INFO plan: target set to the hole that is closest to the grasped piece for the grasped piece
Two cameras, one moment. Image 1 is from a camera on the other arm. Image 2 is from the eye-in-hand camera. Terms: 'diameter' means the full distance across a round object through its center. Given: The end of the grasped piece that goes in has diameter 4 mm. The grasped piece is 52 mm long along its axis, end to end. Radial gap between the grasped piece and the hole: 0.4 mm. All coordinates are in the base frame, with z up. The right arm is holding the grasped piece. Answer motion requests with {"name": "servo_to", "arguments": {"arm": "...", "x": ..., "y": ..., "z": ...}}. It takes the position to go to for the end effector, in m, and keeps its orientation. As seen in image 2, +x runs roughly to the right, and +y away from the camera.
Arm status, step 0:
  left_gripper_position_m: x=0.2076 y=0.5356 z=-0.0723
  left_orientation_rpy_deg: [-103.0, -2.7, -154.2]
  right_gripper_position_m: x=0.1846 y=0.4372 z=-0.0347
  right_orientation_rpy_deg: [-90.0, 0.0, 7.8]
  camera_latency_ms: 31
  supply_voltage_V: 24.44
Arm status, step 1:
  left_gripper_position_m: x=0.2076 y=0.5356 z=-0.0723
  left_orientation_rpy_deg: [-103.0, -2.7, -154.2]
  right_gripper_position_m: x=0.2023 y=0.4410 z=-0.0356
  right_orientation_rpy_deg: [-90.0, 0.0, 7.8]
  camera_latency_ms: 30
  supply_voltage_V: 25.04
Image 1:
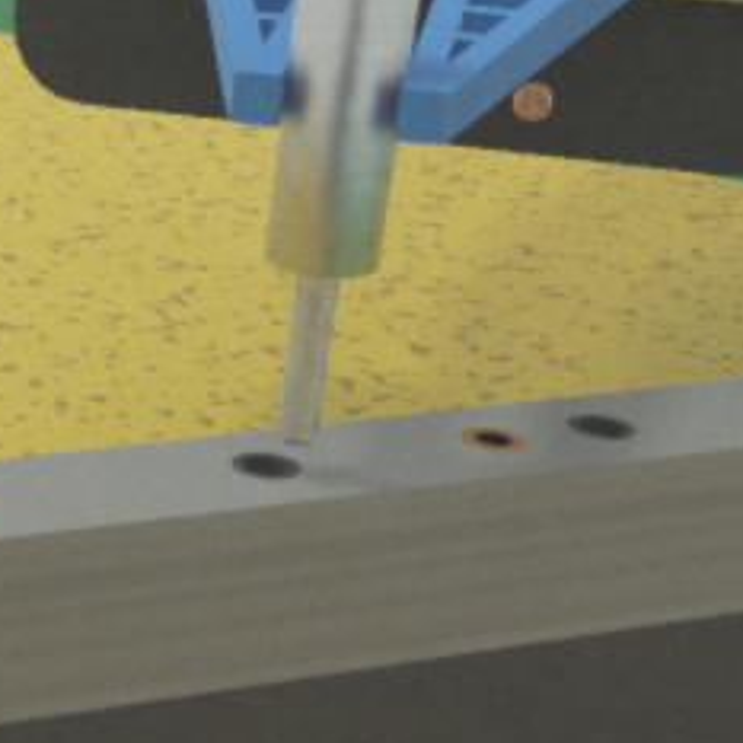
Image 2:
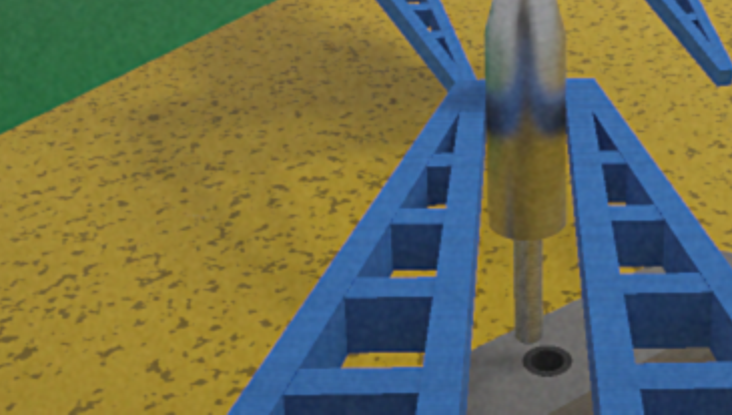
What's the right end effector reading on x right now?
0.2023
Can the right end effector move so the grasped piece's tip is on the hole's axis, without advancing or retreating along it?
{"name": "servo_to", "arguments": {"arm": "right", "x": 0.2049, "y": 0.4408, "z": -0.0356}}
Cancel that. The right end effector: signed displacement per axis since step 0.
x=0.0177 y=0.0038 z=-0.0009
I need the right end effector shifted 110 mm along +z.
{"name": "servo_to", "arguments": {"arm": "right", "x": 0.2023, "y": 0.4410, "z": 0.0744}}
